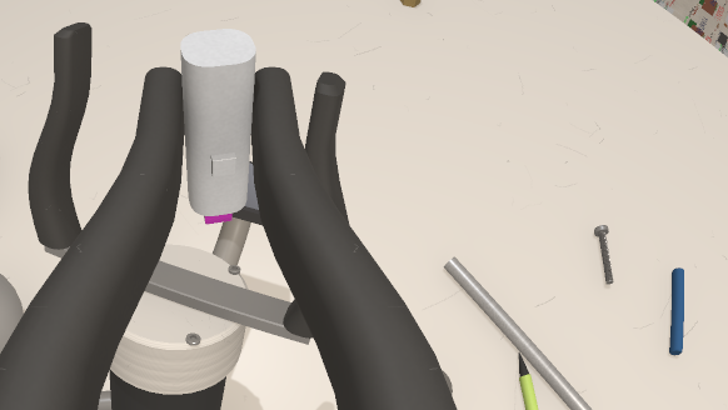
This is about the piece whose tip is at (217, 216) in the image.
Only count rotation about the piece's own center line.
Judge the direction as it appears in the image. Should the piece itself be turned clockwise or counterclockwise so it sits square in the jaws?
clockwise
